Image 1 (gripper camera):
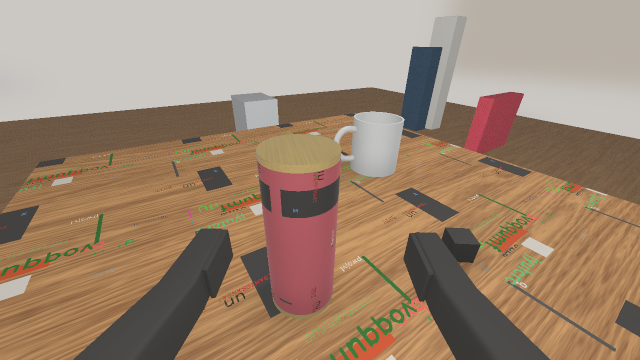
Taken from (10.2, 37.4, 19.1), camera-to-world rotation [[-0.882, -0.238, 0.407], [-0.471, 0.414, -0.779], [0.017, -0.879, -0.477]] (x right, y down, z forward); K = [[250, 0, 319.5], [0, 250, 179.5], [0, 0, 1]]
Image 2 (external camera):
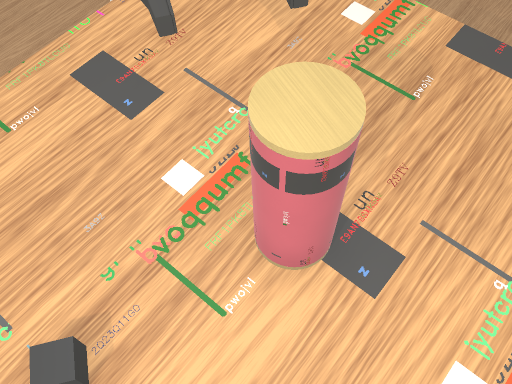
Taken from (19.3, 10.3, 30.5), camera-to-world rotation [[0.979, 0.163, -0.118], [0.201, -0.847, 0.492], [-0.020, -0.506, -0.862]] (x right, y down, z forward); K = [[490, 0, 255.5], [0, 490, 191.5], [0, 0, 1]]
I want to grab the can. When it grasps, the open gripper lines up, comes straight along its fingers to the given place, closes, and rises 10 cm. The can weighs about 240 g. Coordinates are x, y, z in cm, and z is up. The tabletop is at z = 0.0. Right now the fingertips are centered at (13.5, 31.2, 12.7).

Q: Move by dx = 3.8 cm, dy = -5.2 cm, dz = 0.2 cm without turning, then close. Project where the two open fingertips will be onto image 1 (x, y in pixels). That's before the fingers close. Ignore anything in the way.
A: (249, 164) and (358, 166)

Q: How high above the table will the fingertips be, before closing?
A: 12.8 cm

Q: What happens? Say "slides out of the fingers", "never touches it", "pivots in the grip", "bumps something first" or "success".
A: slides out of the fingers

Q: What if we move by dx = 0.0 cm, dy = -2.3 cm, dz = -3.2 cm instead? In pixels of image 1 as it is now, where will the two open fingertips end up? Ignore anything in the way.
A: (275, 264) and (403, 266)

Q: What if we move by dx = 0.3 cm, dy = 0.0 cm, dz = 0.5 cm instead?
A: (223, 228) and (401, 232)
